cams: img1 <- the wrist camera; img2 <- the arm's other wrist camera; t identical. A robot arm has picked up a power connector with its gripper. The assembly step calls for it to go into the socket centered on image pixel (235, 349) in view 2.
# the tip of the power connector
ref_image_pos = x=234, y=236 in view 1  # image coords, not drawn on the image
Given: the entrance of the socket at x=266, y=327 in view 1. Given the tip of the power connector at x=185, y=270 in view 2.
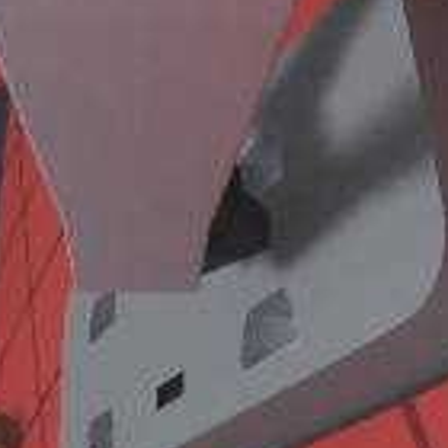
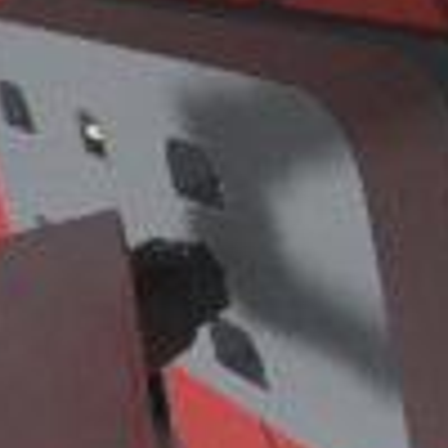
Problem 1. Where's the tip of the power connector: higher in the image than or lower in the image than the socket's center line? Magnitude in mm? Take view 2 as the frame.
Higher, 15.2 mm
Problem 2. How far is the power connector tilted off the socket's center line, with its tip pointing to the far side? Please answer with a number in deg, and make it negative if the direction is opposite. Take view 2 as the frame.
19.2
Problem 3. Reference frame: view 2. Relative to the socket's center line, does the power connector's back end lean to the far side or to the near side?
Near side
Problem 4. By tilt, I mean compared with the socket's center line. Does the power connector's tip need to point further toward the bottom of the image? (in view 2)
Yes
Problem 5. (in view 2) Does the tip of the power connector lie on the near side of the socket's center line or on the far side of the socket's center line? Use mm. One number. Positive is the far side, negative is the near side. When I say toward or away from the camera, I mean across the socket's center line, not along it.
-7.3
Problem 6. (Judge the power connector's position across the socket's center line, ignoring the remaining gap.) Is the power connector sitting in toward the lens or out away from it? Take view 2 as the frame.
in
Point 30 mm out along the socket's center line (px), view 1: x=104, y=299
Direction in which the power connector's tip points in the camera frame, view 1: [0.71, 0.38, 0.59]
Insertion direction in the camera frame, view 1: [0.91, 0.20, 0.36]
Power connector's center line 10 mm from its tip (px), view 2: x=144, y=296
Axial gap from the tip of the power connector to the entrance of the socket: 5.2 mm
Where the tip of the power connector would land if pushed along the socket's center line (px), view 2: x=212, y=257
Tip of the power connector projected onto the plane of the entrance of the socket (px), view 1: x=259, y=242
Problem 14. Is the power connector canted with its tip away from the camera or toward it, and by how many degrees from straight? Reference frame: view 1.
Tip away from the camera, 16.9°
